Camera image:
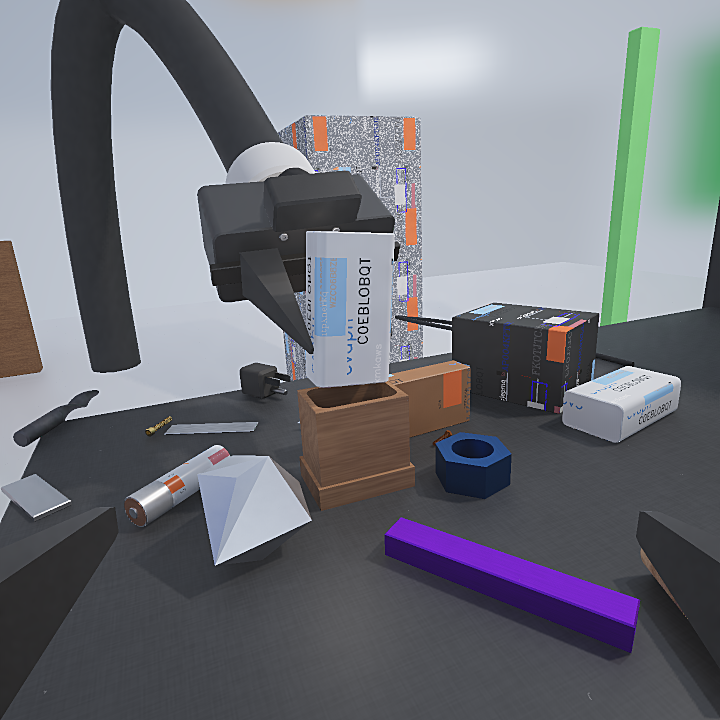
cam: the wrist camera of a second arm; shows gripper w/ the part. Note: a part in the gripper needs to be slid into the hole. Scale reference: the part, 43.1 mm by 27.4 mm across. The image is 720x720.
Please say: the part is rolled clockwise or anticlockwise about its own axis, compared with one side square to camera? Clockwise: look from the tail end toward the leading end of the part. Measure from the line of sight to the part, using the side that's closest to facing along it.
anticlockwise
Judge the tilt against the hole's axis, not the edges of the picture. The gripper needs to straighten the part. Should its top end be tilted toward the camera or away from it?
toward
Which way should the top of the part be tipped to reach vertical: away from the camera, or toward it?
toward
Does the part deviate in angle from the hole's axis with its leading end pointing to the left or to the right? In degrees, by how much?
4 deg left
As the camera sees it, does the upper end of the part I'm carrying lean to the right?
Yes
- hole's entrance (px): [351, 392]
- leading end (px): [347, 378]
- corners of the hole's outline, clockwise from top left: [303, 390], [378, 377], [400, 394], [319, 409]
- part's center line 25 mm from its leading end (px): [347, 335]
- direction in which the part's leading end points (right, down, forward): [-0.03, 0.97, 0.24]
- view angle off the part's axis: 74 deg
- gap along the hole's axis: 7.8 mm
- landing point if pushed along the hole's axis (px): [347, 391]
